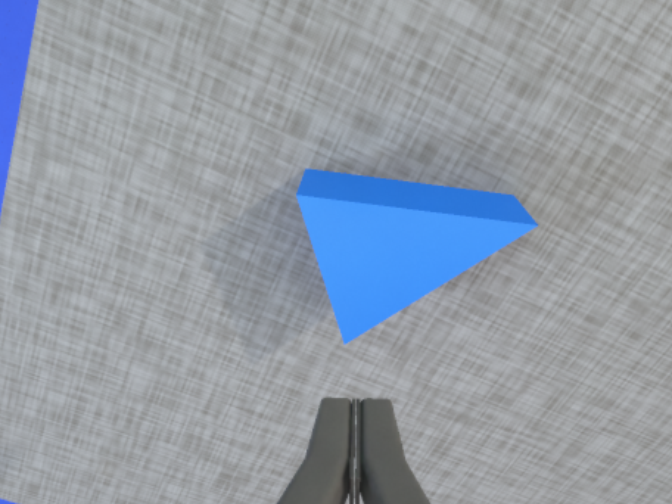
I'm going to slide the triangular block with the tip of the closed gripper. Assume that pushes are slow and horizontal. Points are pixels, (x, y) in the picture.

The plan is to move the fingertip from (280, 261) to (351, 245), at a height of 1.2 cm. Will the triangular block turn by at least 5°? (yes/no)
no
